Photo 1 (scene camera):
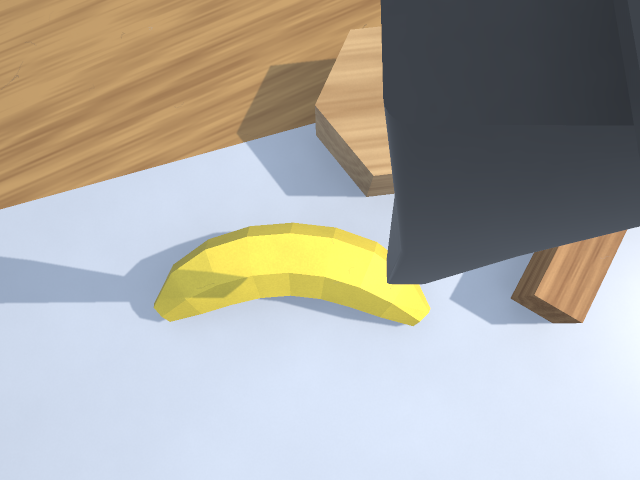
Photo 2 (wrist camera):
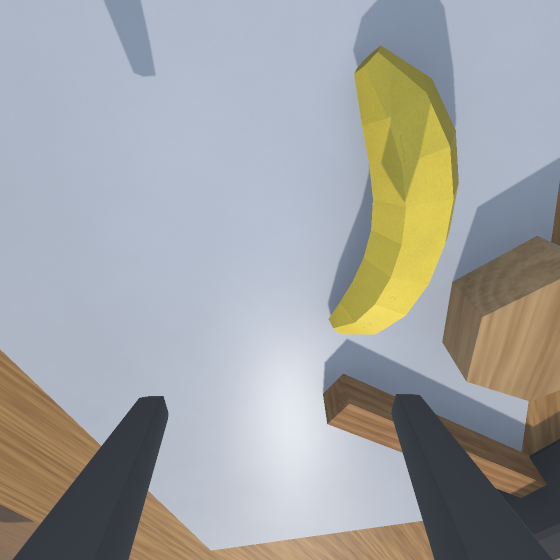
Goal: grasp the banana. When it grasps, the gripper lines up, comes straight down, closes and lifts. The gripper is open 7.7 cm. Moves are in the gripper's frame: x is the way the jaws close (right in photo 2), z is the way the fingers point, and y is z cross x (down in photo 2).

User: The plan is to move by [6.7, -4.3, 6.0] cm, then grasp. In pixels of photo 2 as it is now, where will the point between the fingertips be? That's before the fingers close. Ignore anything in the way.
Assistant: [437, 215]

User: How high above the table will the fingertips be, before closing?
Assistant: 1.0 cm

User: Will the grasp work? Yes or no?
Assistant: Yes

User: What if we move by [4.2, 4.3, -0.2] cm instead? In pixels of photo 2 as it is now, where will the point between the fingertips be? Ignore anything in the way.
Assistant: [383, 477]

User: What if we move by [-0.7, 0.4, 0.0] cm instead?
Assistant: [258, 412]

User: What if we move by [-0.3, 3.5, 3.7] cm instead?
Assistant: [273, 385]

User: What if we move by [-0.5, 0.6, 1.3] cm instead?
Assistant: [266, 384]
